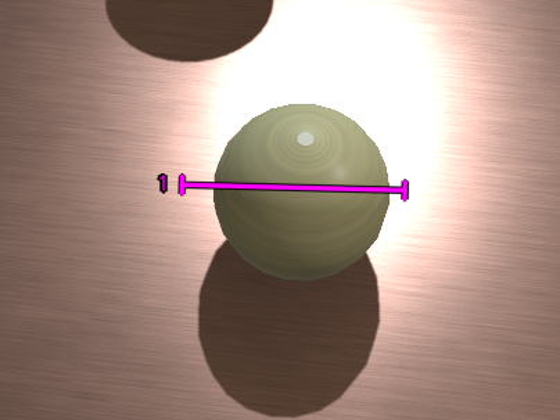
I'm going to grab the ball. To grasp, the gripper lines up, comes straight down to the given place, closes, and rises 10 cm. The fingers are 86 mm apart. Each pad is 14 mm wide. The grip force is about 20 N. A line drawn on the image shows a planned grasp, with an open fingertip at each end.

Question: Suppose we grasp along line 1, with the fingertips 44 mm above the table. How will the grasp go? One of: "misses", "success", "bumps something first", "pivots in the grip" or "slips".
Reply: success
